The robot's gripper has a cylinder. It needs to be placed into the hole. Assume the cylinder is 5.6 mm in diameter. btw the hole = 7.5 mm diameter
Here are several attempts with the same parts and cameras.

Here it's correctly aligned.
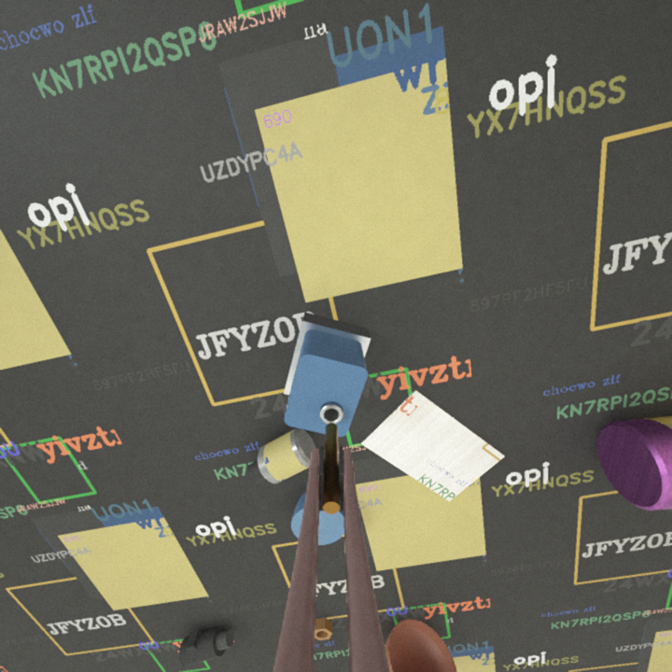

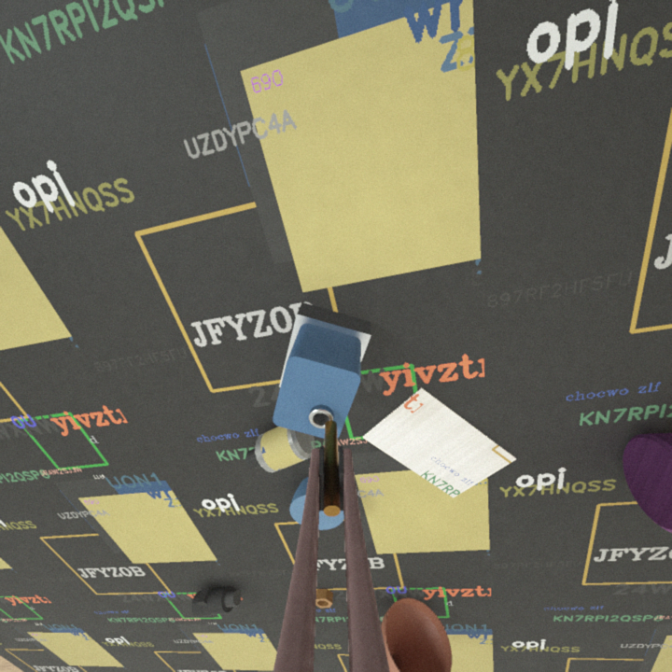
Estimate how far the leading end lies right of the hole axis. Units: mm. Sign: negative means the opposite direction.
4.8

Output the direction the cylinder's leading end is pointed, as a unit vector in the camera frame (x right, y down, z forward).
[-0.01, -0.43, 0.90]

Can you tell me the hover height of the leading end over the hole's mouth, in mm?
0.4

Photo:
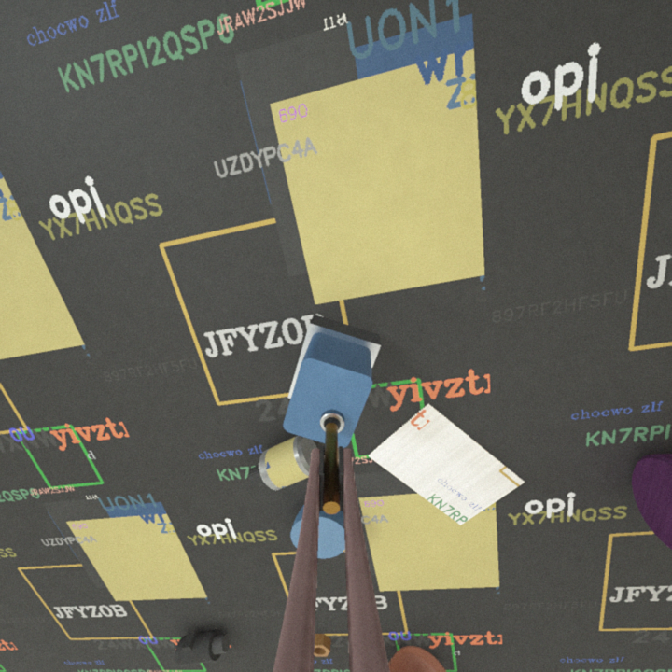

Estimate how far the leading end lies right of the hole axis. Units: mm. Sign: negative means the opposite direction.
0.0

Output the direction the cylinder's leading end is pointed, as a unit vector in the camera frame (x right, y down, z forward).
[0.00, -0.37, 0.93]

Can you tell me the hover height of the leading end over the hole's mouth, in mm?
0.4

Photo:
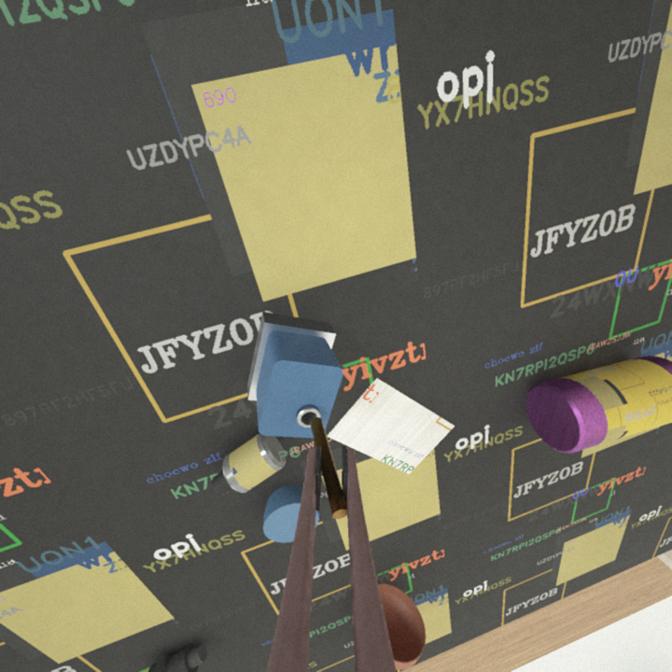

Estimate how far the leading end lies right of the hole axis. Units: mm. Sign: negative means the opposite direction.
2.6

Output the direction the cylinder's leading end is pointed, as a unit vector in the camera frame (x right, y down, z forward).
[-0.24, -0.53, 0.82]

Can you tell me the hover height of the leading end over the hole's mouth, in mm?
6.8
